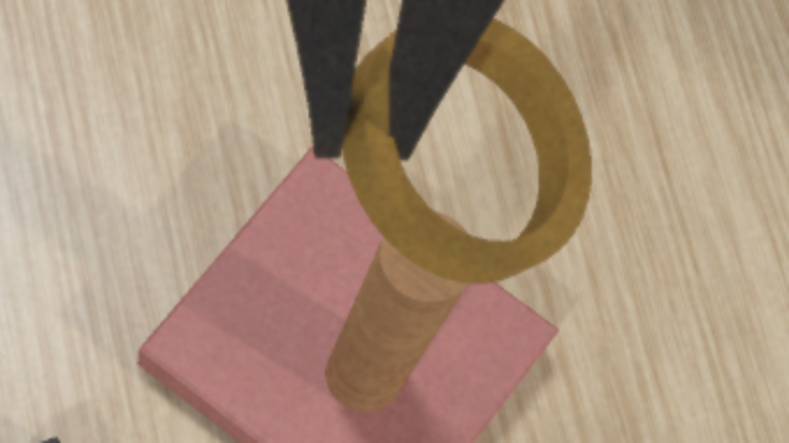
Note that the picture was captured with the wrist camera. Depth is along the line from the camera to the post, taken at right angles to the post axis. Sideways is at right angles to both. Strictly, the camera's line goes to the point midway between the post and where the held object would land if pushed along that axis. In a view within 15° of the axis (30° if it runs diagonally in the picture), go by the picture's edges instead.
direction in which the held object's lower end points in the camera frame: [-0.45, 0.19, 0.87]
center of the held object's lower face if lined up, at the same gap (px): (515, 94)
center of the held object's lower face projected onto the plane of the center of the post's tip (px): (379, 305)

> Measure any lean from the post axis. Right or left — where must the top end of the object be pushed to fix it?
It must be pushed to the left.

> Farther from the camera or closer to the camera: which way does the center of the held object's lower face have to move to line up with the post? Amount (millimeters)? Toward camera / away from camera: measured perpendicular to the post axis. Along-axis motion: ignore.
10 mm farther

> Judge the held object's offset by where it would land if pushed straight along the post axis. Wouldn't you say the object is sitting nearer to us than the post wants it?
Yes
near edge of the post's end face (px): (407, 296)
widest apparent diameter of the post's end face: 98 px
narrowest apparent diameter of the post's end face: 89 px

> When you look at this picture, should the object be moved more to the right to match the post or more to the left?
right

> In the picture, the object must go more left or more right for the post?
More right
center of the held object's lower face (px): (454, 156)
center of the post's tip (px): (428, 255)
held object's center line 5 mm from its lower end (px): (481, 138)

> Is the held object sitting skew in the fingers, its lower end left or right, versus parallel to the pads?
left
